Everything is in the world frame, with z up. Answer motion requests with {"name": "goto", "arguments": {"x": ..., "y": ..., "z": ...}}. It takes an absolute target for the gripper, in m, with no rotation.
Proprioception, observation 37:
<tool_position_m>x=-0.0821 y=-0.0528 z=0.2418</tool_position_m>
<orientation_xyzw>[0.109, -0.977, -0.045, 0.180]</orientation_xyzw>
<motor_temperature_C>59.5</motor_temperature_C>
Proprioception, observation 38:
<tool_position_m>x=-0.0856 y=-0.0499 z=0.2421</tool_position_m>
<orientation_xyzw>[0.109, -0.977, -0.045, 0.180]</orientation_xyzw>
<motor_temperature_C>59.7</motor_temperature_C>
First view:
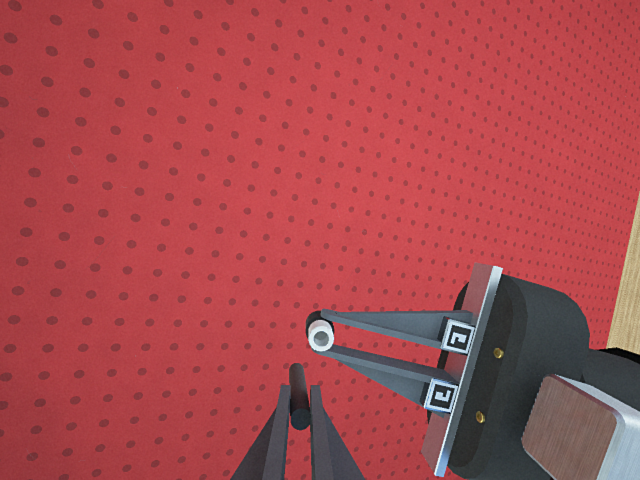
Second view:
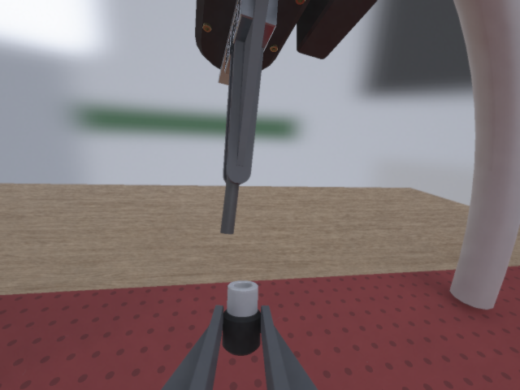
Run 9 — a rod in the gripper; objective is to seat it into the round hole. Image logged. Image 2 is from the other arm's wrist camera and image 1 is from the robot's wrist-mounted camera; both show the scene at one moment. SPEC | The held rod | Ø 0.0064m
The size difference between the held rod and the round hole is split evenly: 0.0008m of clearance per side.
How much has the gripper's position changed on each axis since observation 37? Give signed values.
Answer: x=-0.0035 y=0.0029 z=0.0003
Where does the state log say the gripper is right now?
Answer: x=-0.0856 y=-0.0499 z=0.2421
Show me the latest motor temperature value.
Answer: 59.7 C
